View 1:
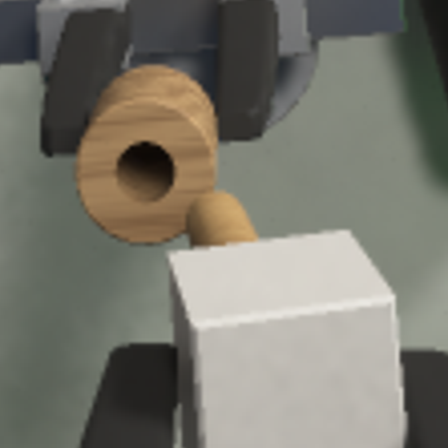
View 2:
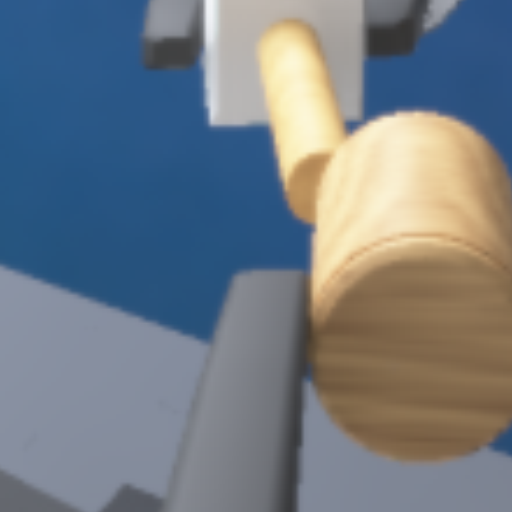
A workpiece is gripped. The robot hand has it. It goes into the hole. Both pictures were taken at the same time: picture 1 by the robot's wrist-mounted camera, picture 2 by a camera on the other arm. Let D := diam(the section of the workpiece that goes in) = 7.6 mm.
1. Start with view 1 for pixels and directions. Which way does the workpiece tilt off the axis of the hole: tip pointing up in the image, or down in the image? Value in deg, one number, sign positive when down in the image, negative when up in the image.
-1
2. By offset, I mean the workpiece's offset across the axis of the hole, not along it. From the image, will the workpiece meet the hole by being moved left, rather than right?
Yes
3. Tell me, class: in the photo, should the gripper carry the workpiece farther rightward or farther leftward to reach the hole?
It should carry it farther leftward.
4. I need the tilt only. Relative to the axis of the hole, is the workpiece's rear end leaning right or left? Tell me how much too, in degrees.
8° right
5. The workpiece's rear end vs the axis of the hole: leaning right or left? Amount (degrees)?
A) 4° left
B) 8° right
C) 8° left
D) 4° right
B
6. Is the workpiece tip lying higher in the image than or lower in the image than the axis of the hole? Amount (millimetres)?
3 mm lower
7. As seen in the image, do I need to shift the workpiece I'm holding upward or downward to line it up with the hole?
upward
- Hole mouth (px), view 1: [145, 172]
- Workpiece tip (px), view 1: [215, 222]
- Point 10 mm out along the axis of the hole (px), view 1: [141, 193]
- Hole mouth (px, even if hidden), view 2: [416, 206]
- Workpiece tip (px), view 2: [323, 187]
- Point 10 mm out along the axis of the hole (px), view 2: [413, 155]
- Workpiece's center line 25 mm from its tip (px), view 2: [298, 85]
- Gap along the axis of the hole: 11 mm
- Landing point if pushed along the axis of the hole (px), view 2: [320, 244]
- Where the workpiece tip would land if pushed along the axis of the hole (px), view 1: [215, 198]
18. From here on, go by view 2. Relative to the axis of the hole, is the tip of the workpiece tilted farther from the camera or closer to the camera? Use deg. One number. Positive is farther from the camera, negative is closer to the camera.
-2
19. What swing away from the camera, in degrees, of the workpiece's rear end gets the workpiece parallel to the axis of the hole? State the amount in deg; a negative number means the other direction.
-2
